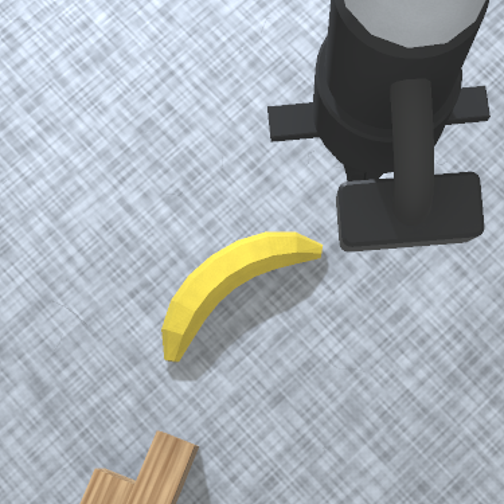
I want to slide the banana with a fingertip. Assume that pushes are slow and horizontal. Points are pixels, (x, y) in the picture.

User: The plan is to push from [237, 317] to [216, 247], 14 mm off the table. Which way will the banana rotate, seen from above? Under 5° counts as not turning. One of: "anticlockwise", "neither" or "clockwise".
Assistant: clockwise
